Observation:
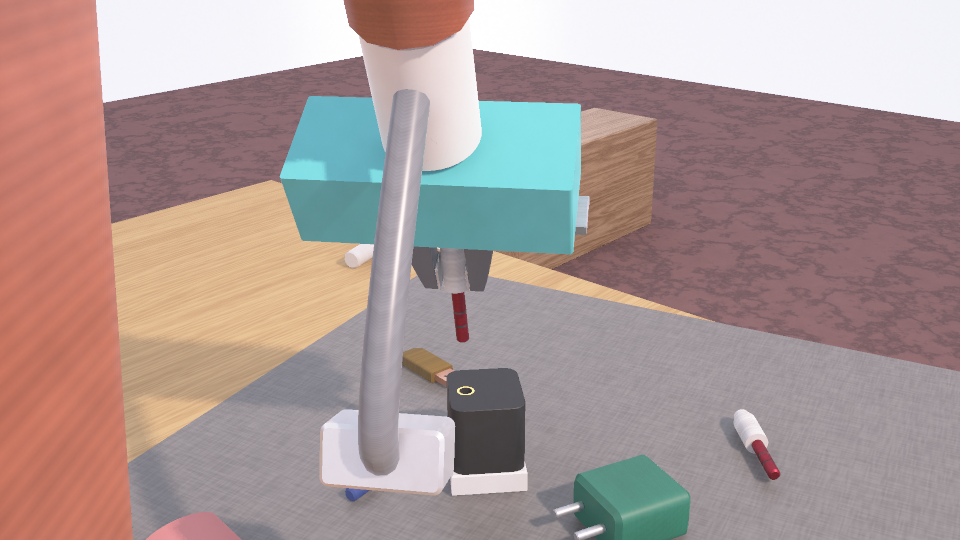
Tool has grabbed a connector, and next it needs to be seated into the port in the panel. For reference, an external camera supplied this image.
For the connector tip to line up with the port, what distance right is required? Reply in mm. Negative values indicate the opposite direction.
0.9

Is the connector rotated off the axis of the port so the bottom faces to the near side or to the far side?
far side

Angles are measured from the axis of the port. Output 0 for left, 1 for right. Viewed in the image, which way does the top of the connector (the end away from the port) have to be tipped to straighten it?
1
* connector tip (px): (463, 340)
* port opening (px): (465, 390)
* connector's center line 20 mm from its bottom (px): (459, 305)
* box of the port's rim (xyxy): [459, 387, 472, 394]
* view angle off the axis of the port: 61°
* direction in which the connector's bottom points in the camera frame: [0.08, 0.89, 0.45]
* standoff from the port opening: 28.5 mm
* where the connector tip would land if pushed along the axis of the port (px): (463, 390)
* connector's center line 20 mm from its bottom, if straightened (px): (462, 303)
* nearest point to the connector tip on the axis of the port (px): (464, 340)
